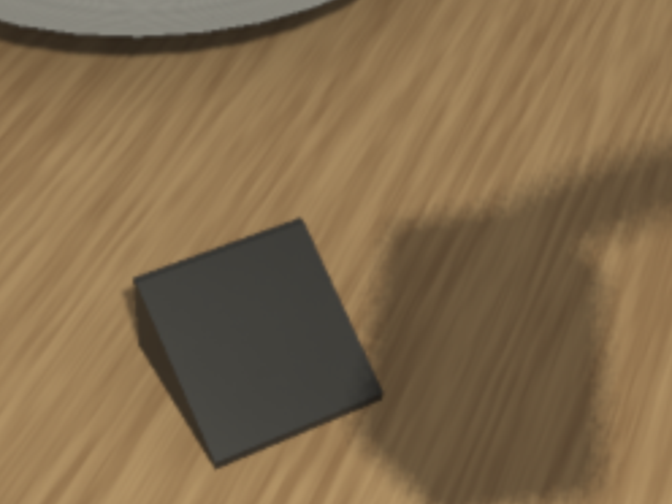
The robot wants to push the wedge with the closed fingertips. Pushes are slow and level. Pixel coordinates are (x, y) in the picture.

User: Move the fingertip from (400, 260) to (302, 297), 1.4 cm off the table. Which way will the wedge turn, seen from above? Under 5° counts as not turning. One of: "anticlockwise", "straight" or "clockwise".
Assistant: straight

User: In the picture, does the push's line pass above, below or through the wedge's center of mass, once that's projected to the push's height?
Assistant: Through it

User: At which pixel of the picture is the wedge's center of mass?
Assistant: (247, 334)

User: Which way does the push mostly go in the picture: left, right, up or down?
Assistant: left
